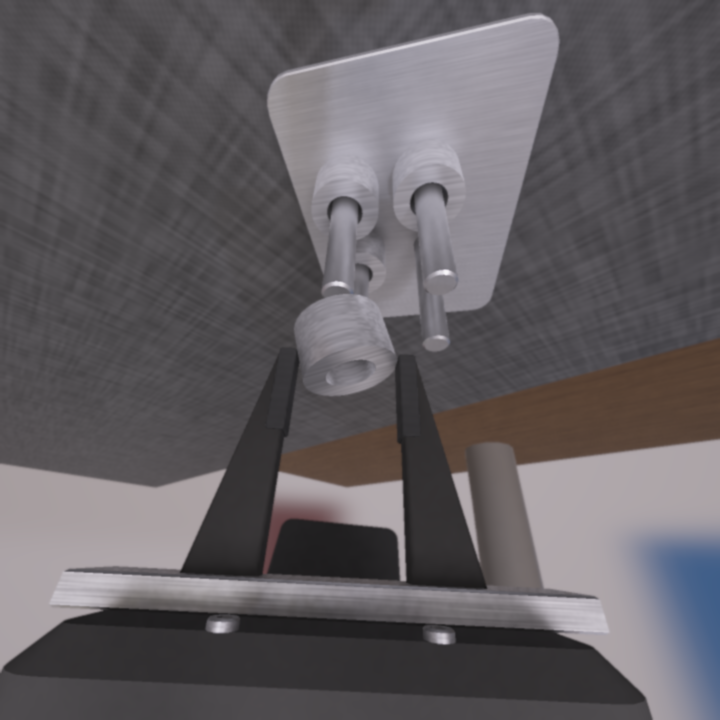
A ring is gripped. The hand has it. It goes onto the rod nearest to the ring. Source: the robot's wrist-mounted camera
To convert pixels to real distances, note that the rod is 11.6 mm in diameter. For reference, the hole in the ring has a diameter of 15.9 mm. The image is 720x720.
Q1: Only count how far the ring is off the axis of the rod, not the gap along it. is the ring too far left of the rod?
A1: no

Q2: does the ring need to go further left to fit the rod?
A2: yes

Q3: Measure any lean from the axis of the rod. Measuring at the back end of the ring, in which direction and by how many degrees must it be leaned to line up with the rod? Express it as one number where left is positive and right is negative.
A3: +16°
